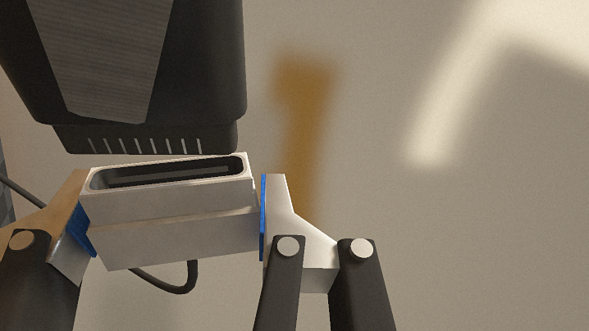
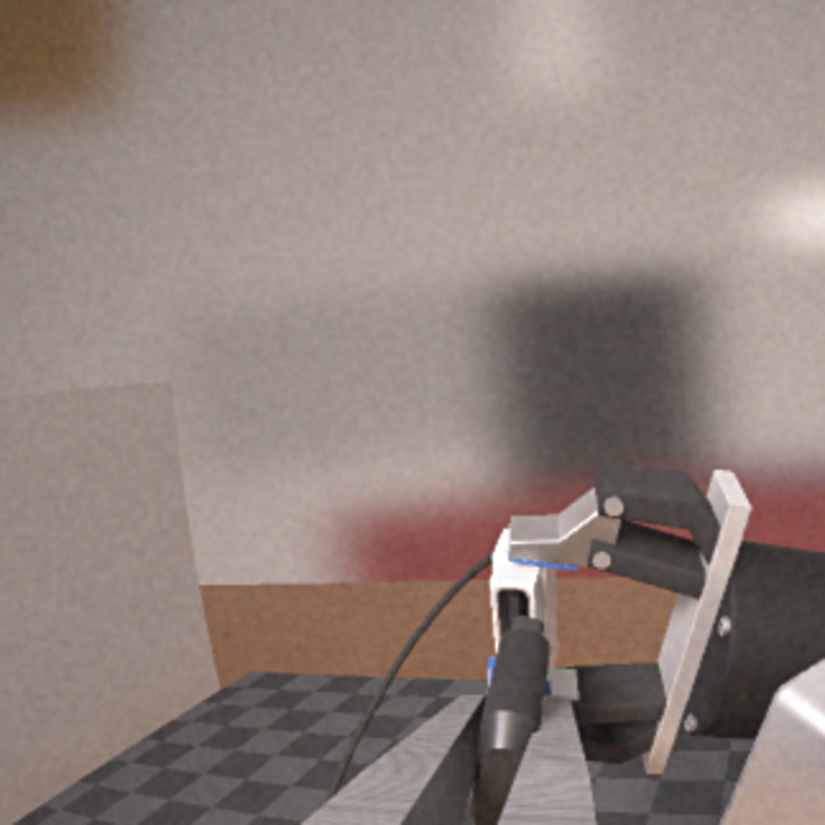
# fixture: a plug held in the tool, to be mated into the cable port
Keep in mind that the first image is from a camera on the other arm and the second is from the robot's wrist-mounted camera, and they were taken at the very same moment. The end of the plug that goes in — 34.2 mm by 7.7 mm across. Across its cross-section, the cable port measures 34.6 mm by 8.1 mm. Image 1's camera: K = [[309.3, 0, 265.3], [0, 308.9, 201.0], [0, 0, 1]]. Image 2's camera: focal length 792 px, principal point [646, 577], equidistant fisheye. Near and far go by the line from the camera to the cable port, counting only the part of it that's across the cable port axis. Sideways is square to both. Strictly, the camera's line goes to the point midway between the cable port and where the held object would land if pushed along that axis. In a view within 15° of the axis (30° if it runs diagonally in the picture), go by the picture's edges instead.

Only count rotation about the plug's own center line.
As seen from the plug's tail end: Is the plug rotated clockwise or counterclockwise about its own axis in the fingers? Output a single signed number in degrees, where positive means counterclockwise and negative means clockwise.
-12.0

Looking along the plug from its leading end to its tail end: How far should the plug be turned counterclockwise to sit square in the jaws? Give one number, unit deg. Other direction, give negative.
-12.0

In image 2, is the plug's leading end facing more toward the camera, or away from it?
Away

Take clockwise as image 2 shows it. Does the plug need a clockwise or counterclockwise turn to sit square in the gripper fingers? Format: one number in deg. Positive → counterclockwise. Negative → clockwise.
12.0
